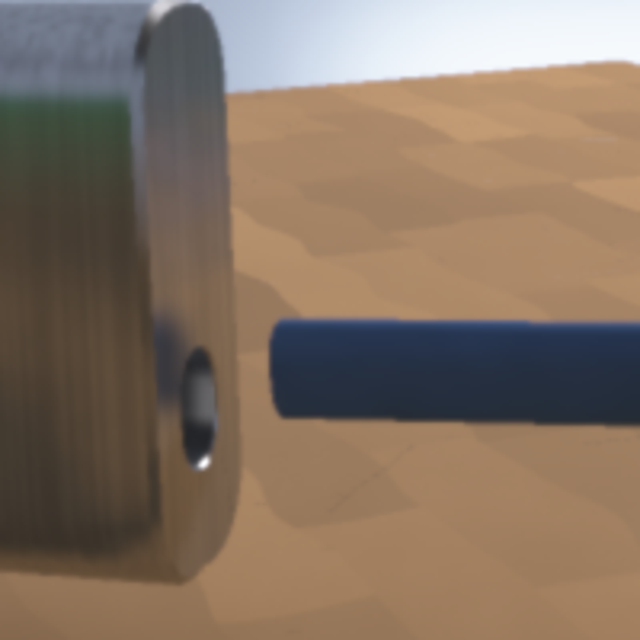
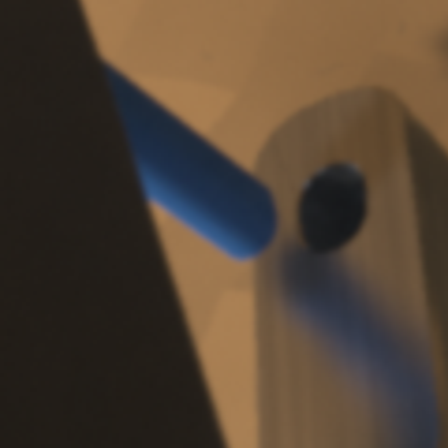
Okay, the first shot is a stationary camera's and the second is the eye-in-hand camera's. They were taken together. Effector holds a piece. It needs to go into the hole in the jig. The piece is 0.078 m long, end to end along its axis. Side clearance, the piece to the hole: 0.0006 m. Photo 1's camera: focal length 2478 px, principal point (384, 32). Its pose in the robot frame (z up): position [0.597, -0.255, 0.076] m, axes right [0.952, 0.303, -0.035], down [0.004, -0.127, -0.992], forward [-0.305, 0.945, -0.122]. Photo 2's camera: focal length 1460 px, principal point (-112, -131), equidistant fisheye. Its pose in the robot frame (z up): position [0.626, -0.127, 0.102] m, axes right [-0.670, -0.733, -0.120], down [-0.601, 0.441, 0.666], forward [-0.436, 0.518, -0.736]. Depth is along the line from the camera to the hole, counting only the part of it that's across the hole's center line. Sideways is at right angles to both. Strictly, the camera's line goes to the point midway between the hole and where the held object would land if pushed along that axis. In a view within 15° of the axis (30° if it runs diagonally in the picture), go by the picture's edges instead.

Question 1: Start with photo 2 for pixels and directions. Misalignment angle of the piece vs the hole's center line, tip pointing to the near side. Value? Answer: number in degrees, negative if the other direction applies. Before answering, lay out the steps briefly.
If it were straight, the piece would be seen about 44° from end-on
It's seen about 46° from end-on
Its back end leans 46 - 44 = 2° to the far side, so its tip points to the near side
Answer: 2
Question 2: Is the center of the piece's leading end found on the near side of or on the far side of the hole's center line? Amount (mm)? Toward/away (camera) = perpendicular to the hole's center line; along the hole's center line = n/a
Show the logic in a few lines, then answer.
Photo 2: tip at (251, 223), hole at (331, 207)
Photo 1: tip at (279, 368), hole at (199, 407)
Let g be the gap along the axis, d the offset away from photo 2's camera, and s the offset downward in photo 2
s ≈ 6.1 mm
In photo 2 it looks 4.5 mm out along the axis: 0.67 g + 0.74 d - 0.02 s = 4.5
In photo 1 it looks 6.3 mm out along the axis: 0.93 g + 0.29 d + 0.23 s = 6.3
Solving: g = 4.6 mm, d = 2.1 mm
Answer: far side, 2.1 mm
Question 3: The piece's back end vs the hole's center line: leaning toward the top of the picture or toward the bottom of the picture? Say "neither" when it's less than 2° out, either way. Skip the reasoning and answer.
down
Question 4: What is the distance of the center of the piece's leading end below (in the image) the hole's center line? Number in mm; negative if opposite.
6.1
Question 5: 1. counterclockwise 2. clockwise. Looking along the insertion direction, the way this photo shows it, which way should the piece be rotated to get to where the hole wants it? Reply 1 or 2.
2
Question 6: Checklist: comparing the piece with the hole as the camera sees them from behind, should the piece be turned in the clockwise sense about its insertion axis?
Yes
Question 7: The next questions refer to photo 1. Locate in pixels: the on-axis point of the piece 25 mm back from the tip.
(582, 373)
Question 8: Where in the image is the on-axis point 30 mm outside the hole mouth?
(566, 427)
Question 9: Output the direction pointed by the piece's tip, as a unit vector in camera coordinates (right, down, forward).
[-0.97, 0.02, 0.25]
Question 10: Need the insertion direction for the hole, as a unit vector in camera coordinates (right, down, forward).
[-0.95, 0.00, 0.30]
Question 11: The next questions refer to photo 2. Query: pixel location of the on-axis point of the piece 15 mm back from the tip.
(153, 149)
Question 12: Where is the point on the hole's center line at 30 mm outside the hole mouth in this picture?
(151, 36)
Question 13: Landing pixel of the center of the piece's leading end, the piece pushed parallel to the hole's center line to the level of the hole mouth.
(276, 244)
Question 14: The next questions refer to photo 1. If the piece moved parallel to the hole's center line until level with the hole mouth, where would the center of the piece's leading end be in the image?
(226, 365)
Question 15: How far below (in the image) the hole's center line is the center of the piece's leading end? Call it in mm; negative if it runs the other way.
-3.4
